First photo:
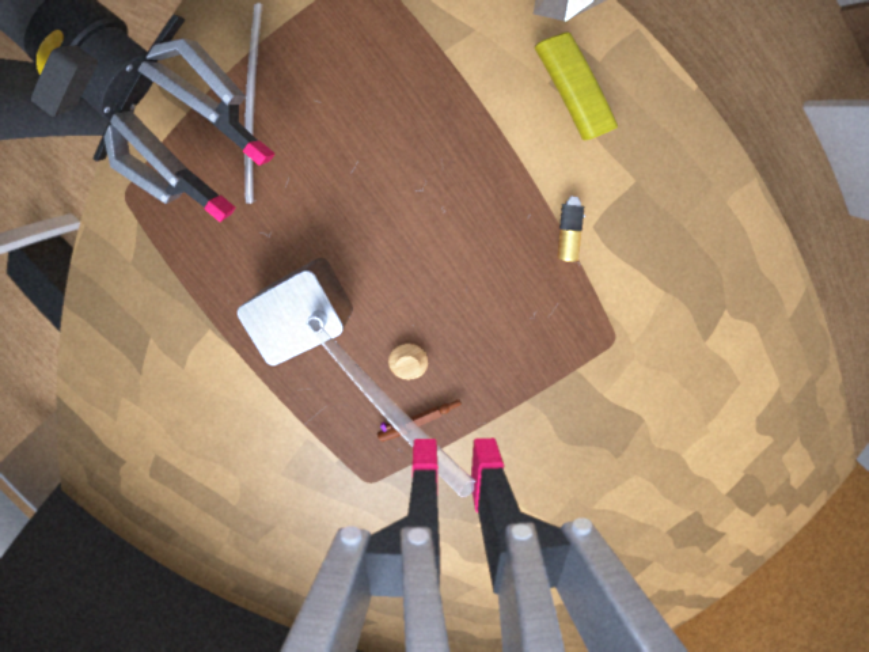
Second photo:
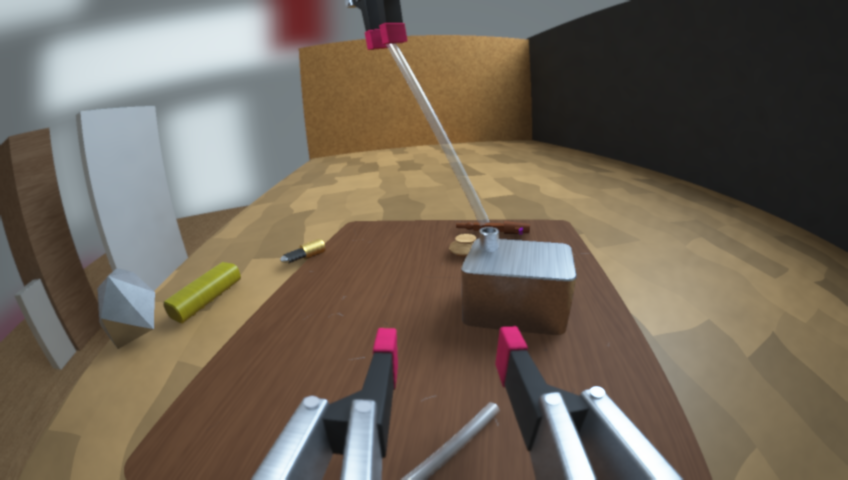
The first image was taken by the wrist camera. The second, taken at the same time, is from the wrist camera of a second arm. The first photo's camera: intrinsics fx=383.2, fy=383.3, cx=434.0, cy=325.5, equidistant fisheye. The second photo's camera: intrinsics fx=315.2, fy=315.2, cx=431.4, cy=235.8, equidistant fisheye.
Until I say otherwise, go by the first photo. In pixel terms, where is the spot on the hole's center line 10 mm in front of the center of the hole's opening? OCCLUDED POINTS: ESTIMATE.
(310, 331)

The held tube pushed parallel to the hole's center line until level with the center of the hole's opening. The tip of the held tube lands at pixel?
(313, 319)

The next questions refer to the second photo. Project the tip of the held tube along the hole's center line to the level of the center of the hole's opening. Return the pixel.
(485, 232)

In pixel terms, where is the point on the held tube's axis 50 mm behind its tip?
(452, 157)

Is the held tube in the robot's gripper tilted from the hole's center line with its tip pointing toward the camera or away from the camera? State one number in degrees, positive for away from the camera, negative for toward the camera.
-20

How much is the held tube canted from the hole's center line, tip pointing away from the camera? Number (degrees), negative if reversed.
-20

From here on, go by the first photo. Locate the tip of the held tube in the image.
(311, 322)

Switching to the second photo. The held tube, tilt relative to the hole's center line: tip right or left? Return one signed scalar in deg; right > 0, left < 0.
+26

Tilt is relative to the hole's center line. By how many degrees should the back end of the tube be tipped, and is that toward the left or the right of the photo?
26°, toward the right.

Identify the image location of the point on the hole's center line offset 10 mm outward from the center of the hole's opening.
(489, 216)

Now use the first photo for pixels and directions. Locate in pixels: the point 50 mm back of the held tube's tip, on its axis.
(336, 351)

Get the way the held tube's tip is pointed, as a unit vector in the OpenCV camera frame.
[-0.55, -0.32, 0.77]

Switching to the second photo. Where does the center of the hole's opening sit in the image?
(488, 230)

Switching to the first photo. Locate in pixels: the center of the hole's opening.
(314, 325)

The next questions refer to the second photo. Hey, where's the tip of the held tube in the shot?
(485, 223)

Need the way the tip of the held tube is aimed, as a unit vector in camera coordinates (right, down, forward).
[0.43, 0.90, -0.03]

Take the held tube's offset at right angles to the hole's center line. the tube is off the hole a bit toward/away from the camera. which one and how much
toward, 3.8 mm

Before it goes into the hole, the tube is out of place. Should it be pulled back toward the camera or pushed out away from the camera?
Pushed out
